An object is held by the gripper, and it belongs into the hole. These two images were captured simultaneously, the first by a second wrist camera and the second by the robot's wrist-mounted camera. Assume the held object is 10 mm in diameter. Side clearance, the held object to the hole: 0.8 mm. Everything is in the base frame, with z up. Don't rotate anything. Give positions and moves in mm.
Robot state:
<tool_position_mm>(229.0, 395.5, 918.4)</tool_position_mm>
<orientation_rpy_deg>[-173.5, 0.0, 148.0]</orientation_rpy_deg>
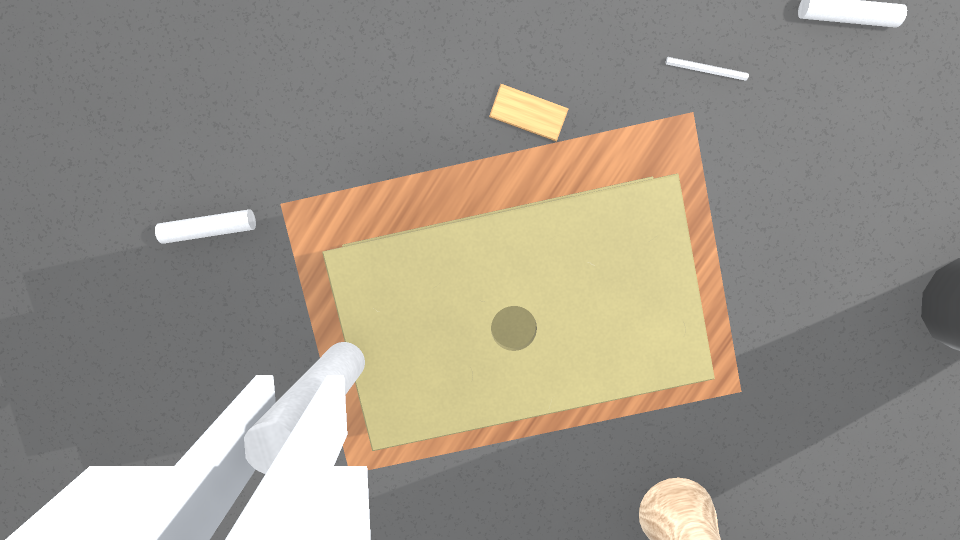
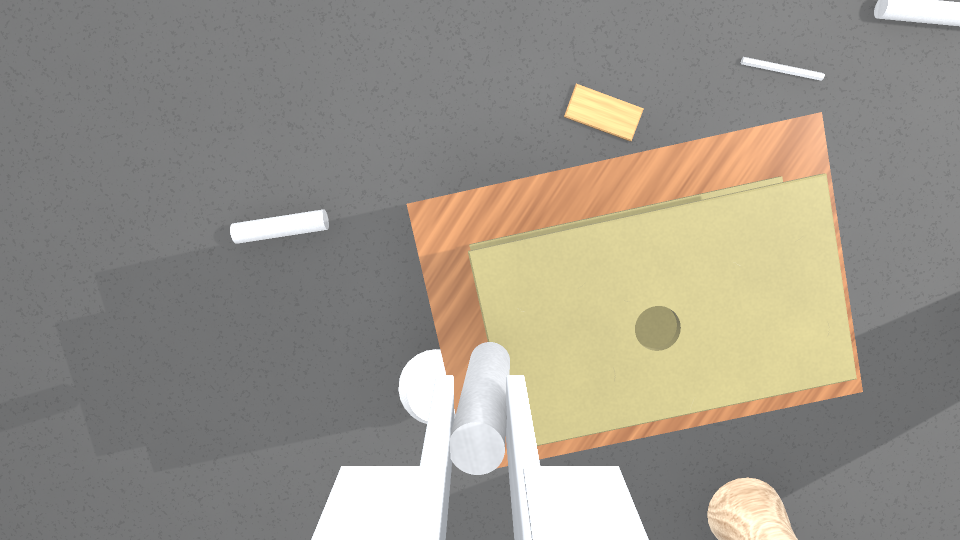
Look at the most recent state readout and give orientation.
[-173.5, 0.0, 148.0]
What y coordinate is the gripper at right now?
395.5 mm
